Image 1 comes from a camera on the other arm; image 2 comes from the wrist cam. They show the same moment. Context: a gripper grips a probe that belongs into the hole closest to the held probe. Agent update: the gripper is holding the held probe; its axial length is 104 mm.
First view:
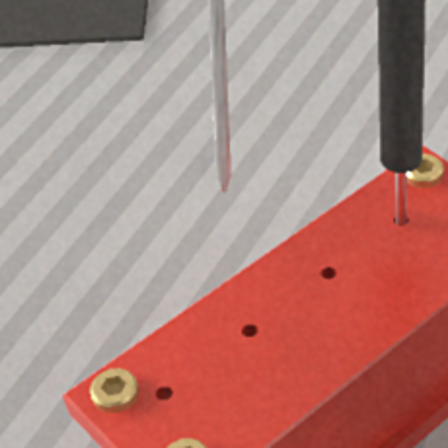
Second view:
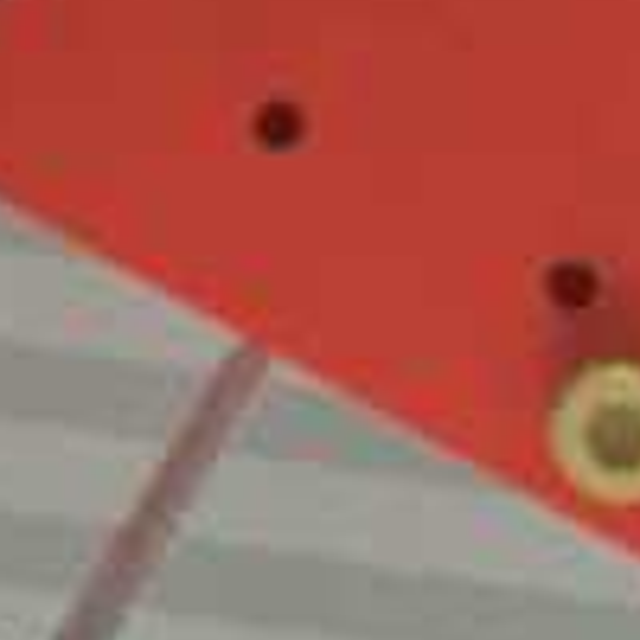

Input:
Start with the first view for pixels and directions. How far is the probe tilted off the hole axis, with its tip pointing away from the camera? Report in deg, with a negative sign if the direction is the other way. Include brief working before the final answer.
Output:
Tip at (224, 192)
20 mm back along its center line: (218, 55)
If it were straight, that would be at (204, 69)
The difference has a component of 14.7 px away from the camera
At about 5.42 px/mm, that's 14.7 / 5.42 = 2.7 mm
Its rear end leans asin(2.7 / 20) = 8° that way, so its tip points toward the camera
=> -8
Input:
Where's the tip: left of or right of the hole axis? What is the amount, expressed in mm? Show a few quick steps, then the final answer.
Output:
Tip at (224, 192), hole at (249, 330)
Gap along the axis ≈ 28.6 mm
Pushed straight in, it lands at (247, 329)
Its miss has a component of 2.6 px left
Scale that way ≈ 6.84 px/mm
Offset = 2.6 / 6.84 = 0.4 mm
=> Left, 0.4 mm
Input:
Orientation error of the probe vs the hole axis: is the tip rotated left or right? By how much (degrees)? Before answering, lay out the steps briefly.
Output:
Tip at (224, 192)
20 mm back along its center line: (218, 55)
If it were straight, that would be at (204, 69)
The difference has a component of 16.5 px right
At about 8.69 px/mm, that's 16.5 / 8.69 = 1.9 mm
Its rear end leans asin(1.9 / 20) = 5° that way, so its tip points left
=> Left, 5 deg
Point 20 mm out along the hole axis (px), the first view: (235, 239)
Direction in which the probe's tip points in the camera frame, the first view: [-0.05, 0.77, 0.64]
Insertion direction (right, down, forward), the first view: [0.02, 0.66, 0.75]
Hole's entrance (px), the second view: (278, 125)
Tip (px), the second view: (263, 339)
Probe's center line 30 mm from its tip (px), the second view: (98, 618)
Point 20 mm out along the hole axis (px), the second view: (268, 260)
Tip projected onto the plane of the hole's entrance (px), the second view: (278, 134)
